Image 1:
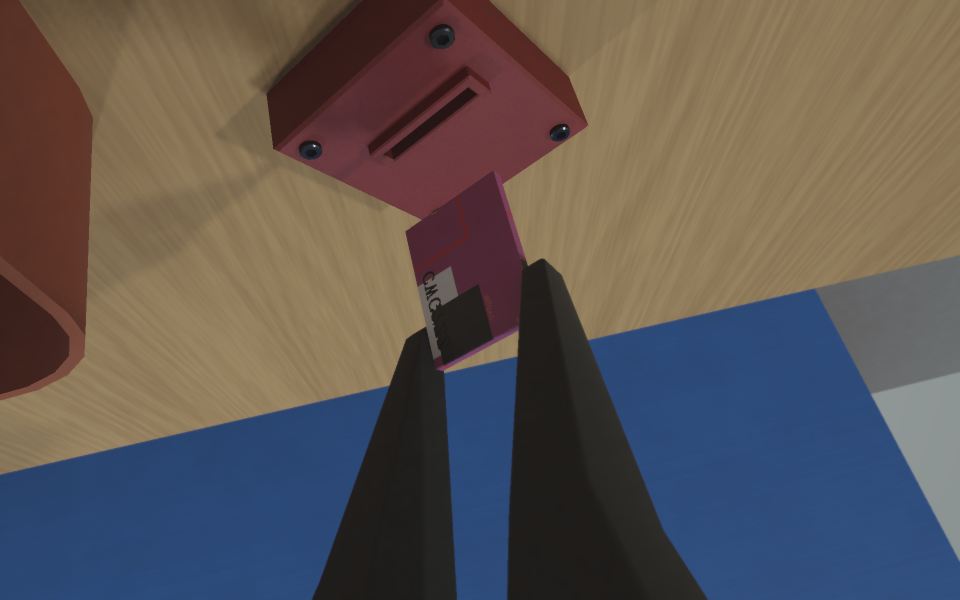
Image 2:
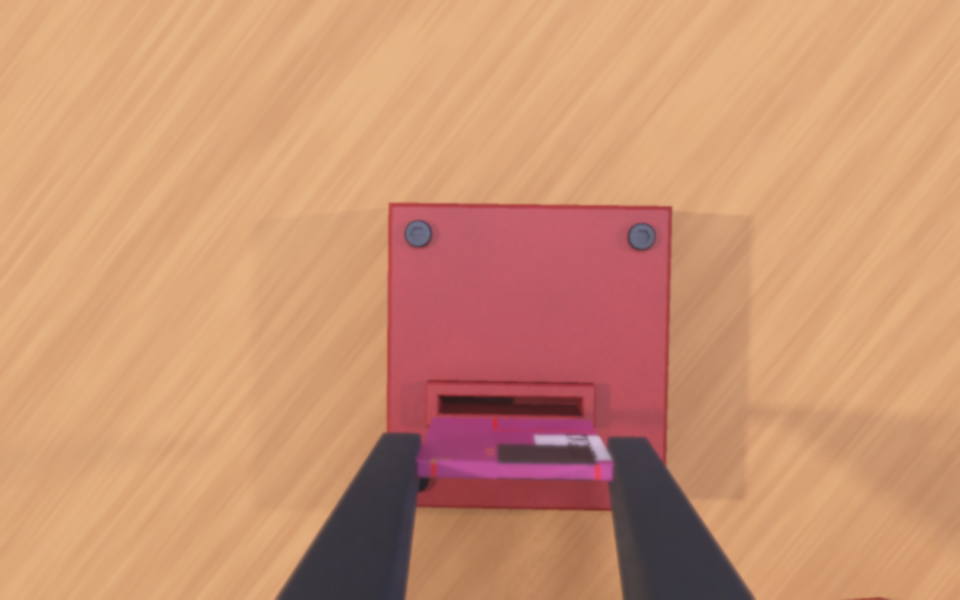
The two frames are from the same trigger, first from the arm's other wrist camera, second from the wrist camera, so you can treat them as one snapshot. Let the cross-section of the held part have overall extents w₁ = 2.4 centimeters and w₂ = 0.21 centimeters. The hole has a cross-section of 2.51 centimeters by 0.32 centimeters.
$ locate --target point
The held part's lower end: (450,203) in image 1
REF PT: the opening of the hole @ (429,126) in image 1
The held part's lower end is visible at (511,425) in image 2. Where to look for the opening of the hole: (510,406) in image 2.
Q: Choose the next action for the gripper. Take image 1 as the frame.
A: It's lined up and straight, so guide it straight in.
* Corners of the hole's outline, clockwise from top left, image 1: (383,155), (468,88), (477,95), (393,160)
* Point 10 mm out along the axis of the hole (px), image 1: (438,162)
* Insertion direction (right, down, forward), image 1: [-0.23, -0.86, 0.45]
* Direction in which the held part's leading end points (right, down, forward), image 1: [-0.23, -0.87, 0.44]
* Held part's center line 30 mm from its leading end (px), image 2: (514,467)
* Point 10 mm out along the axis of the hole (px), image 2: (510,415)
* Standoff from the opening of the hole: 20.6 mm
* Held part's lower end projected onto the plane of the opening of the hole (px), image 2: (510,404)
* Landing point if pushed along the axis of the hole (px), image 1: (430,127)
